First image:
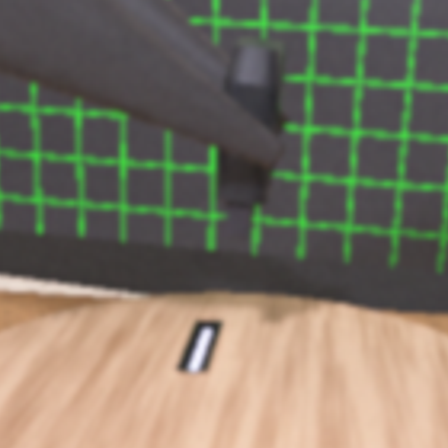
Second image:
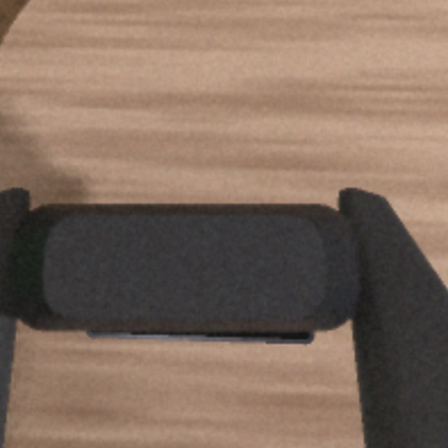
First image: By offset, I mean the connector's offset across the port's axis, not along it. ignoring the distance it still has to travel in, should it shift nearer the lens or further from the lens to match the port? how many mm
nearer the lens, 0.9 mm
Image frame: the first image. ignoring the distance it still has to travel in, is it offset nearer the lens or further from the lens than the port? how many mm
further from the lens, 0.9 mm
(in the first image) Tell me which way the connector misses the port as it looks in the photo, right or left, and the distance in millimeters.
Right, 7.6 millimeters
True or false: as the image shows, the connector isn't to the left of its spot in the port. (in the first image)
True
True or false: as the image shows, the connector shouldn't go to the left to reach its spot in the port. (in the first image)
False
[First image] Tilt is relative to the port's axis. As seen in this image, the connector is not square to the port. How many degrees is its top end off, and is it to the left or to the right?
5 degrees, to the right
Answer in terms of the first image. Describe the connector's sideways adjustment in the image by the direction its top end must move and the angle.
Left, 5°
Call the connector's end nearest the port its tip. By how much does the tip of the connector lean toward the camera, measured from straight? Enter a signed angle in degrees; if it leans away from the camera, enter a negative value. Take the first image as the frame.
-2°
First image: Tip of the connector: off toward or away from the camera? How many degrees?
Away, 2°
